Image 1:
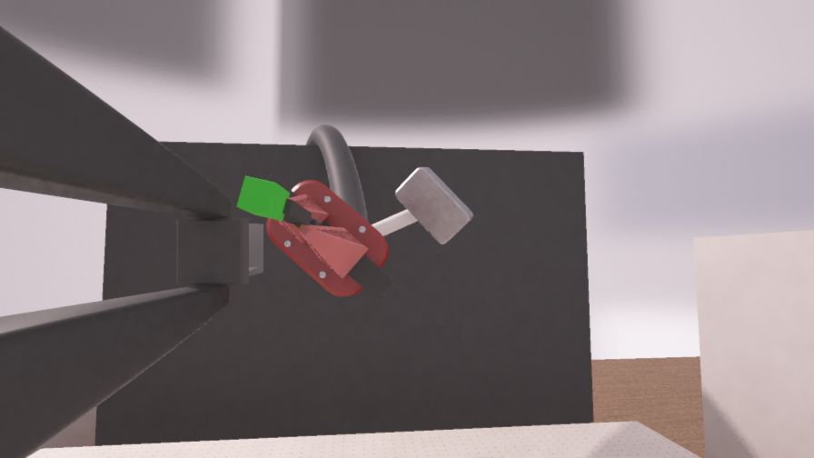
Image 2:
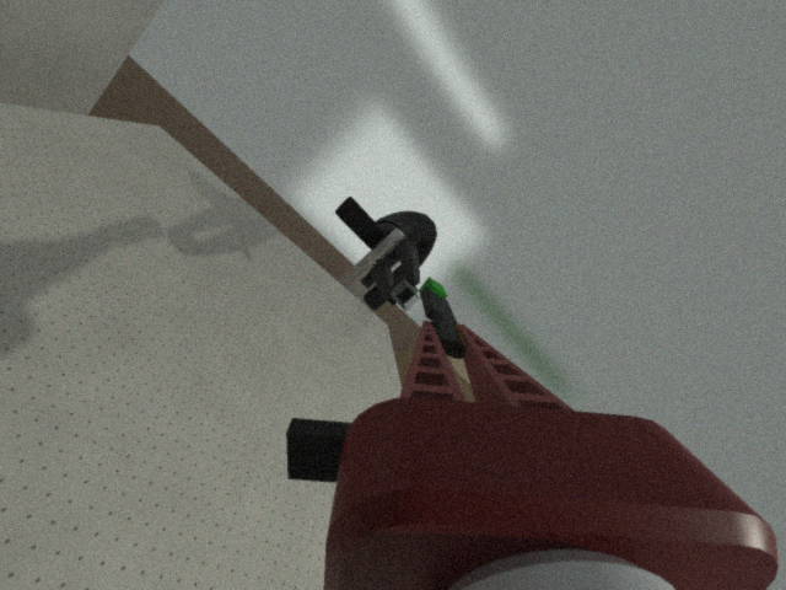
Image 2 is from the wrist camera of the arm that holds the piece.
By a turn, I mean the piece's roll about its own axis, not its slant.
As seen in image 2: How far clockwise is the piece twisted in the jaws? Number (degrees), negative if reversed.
28

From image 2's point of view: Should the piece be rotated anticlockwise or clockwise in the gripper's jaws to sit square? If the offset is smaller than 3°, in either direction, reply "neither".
anticlockwise
